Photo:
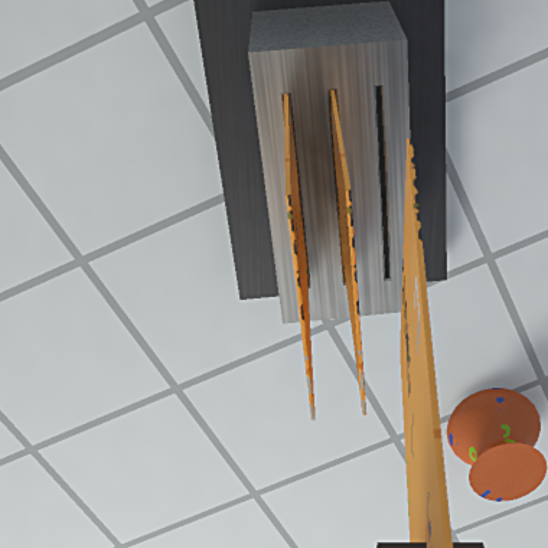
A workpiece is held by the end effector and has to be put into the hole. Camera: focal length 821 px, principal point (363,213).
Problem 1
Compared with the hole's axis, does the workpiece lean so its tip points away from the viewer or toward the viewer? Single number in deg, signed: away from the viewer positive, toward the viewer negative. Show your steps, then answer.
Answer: If it were straight, the workpiece would be seen about 32° from end-on
It's seen about 37° from end-on
Its tail end leans 37 - 32 = 5° away from the viewer, so its tip points toward the viewer
Final answer: -5
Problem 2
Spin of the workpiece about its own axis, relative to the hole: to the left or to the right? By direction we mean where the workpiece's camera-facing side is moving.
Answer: right
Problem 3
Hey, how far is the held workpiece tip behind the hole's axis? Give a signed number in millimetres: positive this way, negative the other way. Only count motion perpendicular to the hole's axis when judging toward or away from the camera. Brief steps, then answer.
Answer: Tip at (405,253), hole at (383,189)
Gap along the axis ≈ 41.3 mm
Pushed straight in, it lands at (383,168)
Its miss has a component of 20.7 px toward the viewer
Scale that way ≈ 3.56 px/mm
Offset = 20.7 / 3.56 = 5.8 mm
Final answer: -5.8
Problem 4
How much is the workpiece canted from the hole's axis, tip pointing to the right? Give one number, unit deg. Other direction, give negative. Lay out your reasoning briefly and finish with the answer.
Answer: Tip at (405,253)
50 mm back along its center line: (418,448)
If it were straight, that would be at (449,423)
The difference has a component of 35.6 px to the left
At about 6.52 px/mm, that's 35.6 / 6.52 = 5.5 mm
Its tail end leans asin(5.5 / 50) = 6° that way, so its tip points to the right
Final answer: 6
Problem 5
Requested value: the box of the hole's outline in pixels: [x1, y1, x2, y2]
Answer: [375, 90, 390, 277]
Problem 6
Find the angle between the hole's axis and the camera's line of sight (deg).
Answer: 28
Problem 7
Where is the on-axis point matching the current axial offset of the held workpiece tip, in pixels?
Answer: (405,278)
